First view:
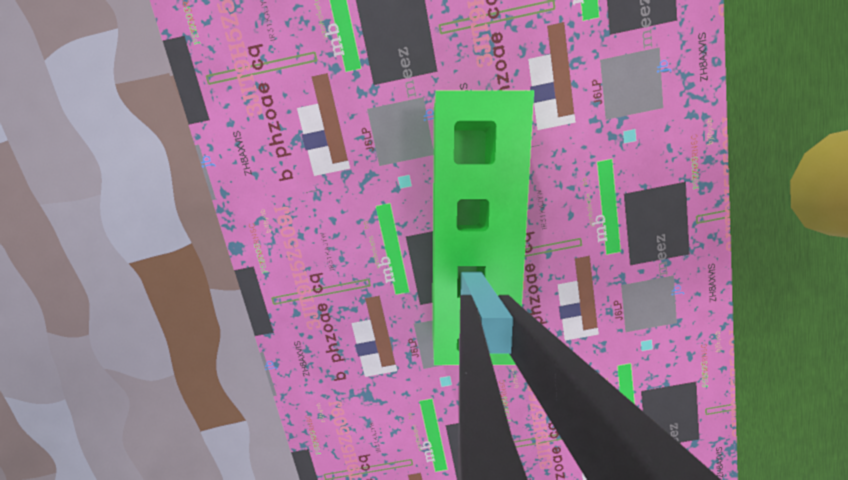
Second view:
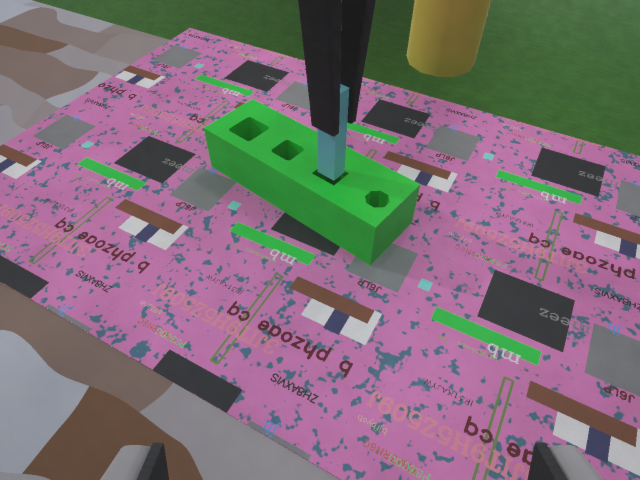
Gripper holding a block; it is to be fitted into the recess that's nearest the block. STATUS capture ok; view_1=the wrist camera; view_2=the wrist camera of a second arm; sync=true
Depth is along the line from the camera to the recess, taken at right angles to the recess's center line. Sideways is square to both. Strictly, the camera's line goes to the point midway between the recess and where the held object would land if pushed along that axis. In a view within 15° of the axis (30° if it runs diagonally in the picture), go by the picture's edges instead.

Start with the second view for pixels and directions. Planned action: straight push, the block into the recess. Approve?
Yes. It's lined up and straight, so guide it straight in.
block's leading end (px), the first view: (471, 284)
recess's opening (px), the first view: (471, 282)
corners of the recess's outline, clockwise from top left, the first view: (457, 266), (485, 266), (484, 298), (456, 298)
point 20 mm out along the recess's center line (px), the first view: (476, 293)
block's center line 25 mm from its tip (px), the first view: (478, 298)
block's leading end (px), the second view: (330, 171)
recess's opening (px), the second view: (330, 173)
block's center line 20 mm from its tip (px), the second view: (331, 149)
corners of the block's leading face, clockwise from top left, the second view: (317, 171), (328, 163), (344, 172), (333, 180)
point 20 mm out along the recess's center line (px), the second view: (331, 150)
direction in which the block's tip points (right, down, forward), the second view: [-0.01, 0.67, 0.75]
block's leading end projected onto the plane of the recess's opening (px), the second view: (330, 173)
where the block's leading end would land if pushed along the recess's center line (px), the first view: (470, 283)
